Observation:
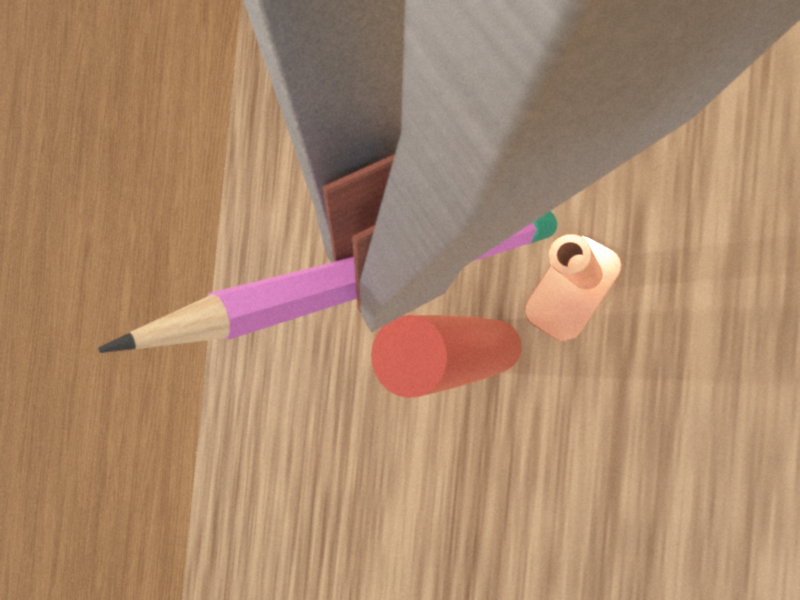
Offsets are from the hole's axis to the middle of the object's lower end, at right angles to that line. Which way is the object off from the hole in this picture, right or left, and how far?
Left, 3 mm
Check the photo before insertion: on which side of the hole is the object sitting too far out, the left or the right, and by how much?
The left, 3 mm
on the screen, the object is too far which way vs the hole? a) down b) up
b
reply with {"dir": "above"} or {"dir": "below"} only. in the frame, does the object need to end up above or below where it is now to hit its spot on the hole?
{"dir": "below"}
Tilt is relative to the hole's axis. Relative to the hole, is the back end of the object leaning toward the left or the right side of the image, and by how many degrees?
Toward the left side, 23 degrees
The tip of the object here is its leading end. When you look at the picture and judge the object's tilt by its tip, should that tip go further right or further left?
The tip should go further left.
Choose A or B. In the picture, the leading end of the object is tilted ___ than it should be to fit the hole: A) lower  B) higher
B
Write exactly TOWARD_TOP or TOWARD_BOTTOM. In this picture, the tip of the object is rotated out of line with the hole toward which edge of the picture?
TOWARD_TOP
